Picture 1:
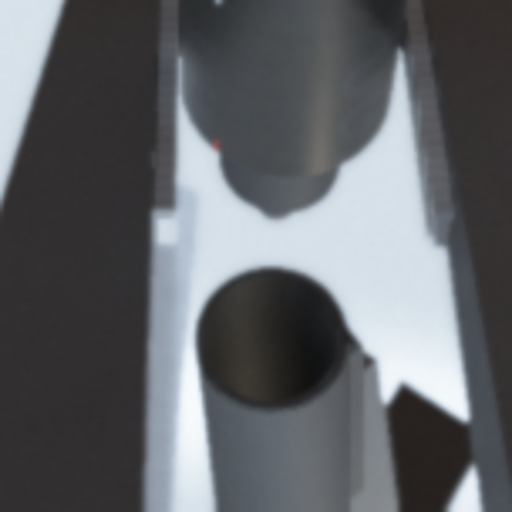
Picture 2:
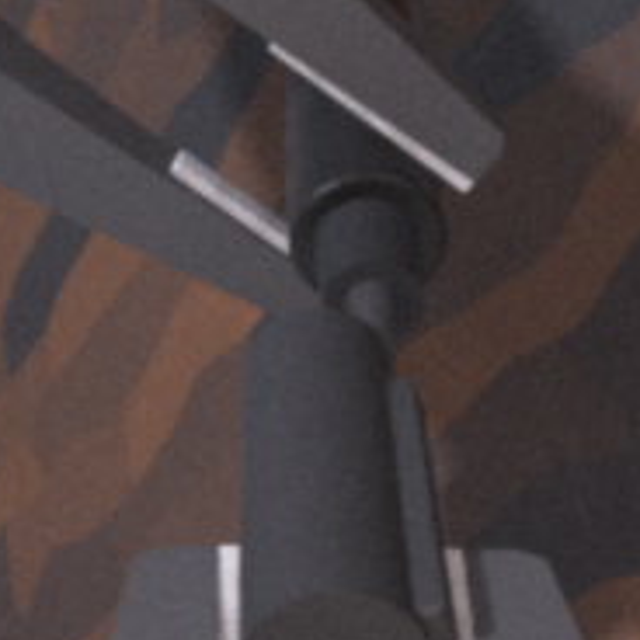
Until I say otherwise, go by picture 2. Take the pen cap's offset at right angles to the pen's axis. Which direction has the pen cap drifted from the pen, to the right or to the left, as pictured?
It has drifted to the left.
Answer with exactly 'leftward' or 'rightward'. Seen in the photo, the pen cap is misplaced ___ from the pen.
leftward
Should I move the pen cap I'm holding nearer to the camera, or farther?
I should move it farther.
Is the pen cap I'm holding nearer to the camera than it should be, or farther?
It's nearer than it should be.
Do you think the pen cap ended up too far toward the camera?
Yes
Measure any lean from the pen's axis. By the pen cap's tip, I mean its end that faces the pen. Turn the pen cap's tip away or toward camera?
toward
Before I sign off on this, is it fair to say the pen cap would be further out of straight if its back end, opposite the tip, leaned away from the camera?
No
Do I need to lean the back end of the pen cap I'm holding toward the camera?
No.
